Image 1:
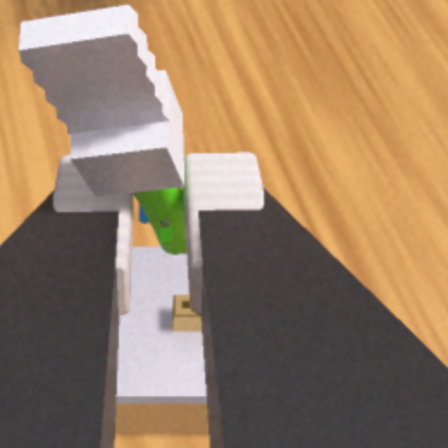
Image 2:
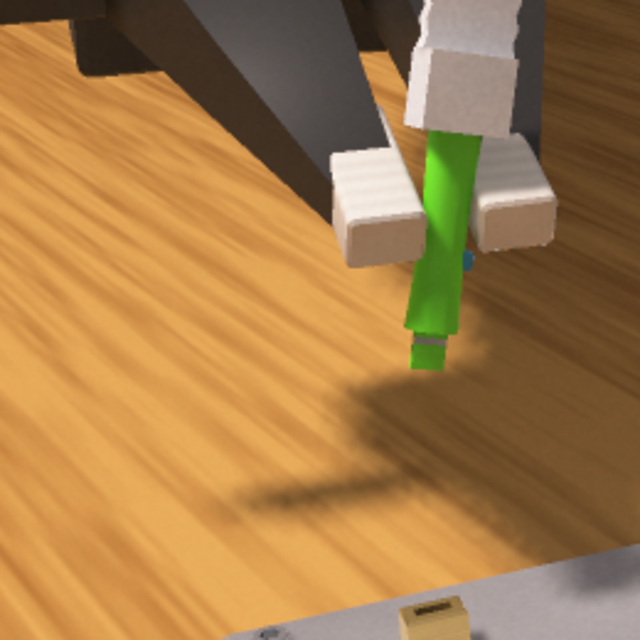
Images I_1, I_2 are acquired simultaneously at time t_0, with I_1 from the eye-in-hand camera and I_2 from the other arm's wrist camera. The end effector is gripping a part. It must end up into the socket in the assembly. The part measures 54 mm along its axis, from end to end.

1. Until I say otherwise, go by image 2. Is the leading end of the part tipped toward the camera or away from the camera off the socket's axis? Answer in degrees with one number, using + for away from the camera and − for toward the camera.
-14
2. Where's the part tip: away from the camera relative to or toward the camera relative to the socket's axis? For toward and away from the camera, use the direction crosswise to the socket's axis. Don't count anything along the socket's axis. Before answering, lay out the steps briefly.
Image 2: leading end at (426, 369), socket at (433, 608)
Image 1: leading end at (187, 247), socket at (194, 304)
Let g be the gap along the axis, d the offset away from image 2's camera, and s the offset to the right in image 2
s ≈ 1.7 mm
In image 2 it looks 28.5 mm out along the axis: 0.87 g + 0.5 d = 28.5
In image 1 it looks 8.2 mm out along the axis: 0.51 g - 0.86 d + 0.05 s = 8.2
Solving: g = 28.5 mm, d = 7.5 mm
So: away
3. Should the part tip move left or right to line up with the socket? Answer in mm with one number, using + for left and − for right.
1.7
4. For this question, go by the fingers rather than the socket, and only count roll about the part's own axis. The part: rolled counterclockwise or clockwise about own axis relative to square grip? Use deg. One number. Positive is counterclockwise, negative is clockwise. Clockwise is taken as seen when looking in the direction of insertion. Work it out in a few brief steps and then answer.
Across its leading end, its midline runs from (409, 368) to (442, 370)
Square in the fingers, that would run from (409, 368) to (442, 370)
So it's rolled about 0°
So: 0
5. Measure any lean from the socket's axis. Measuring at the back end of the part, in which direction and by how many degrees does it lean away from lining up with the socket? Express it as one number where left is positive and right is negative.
-12°
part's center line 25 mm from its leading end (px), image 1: (147, 170)
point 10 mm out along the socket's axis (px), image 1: (198, 274)
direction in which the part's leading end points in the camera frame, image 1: [0.24, 0.47, 0.85]
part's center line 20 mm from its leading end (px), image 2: (446, 206)
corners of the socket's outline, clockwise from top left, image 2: (412, 609), (449, 601), (453, 607), (416, 616)
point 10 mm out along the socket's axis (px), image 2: (426, 535)
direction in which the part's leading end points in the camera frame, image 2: [-0.13, 0.99, 0.04]
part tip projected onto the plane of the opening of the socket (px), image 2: (443, 577)
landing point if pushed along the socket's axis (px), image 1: (178, 339)
